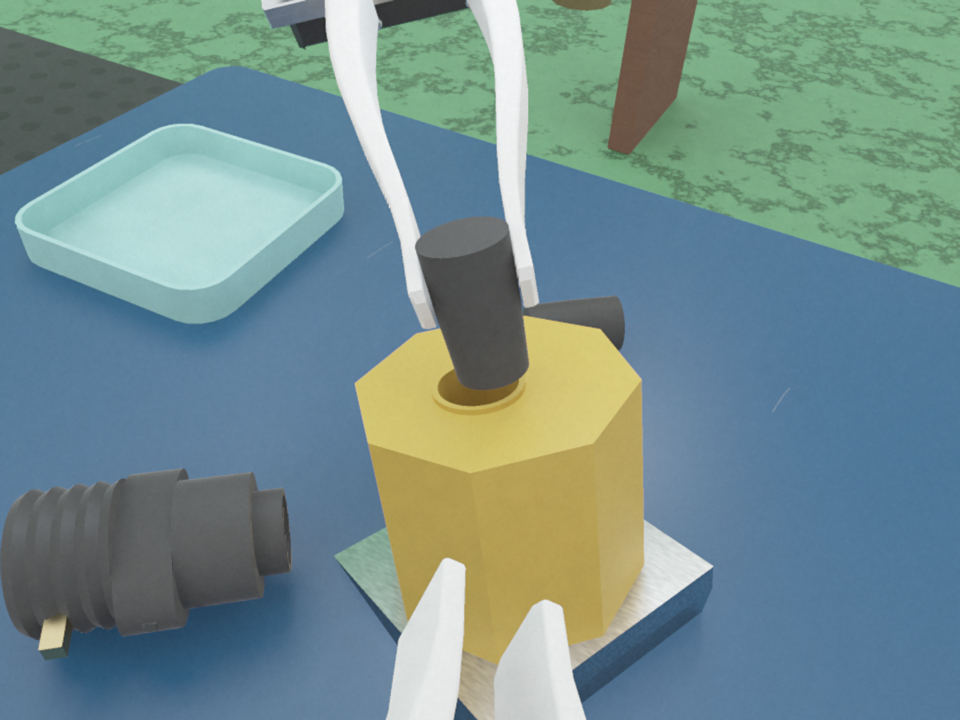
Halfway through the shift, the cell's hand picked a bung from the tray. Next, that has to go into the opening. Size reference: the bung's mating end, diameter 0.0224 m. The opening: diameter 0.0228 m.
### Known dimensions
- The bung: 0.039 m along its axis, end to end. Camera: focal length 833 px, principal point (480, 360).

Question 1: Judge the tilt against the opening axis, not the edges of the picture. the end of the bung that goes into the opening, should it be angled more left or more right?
left
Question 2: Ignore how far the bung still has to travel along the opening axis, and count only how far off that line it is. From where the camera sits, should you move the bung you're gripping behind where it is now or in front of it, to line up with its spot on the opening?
Behind
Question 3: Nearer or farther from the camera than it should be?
nearer
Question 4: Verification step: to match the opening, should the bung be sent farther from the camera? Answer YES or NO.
YES
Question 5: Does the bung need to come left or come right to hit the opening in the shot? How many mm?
Left, 4.6 mm
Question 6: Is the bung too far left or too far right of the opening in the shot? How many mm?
Right, 4.6 mm
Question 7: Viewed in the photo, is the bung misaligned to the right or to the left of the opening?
Right
